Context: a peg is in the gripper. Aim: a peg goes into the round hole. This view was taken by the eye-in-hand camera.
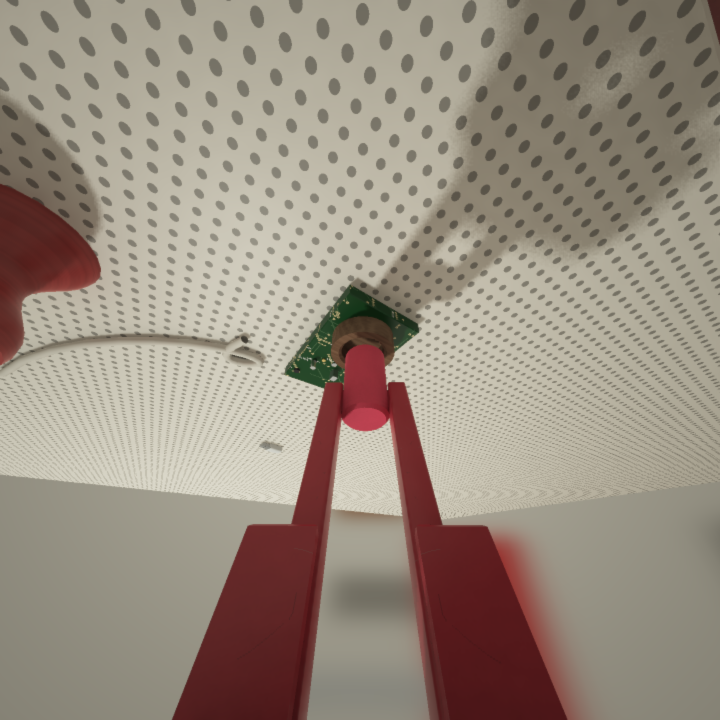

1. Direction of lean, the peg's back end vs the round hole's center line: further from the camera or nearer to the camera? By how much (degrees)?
Nearer, 9°
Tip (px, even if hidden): [364, 357]
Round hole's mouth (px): [362, 354]
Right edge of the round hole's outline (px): [384, 354]
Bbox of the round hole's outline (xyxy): [341, 339, 384, 367]
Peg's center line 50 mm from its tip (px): [365, 417]
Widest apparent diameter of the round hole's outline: 43 px
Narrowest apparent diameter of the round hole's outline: 27 px
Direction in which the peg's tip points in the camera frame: [0.01, -0.68, 0.73]
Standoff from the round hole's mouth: 0.36 cm
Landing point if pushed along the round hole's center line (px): [364, 353]
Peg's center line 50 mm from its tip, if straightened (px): [365, 424]
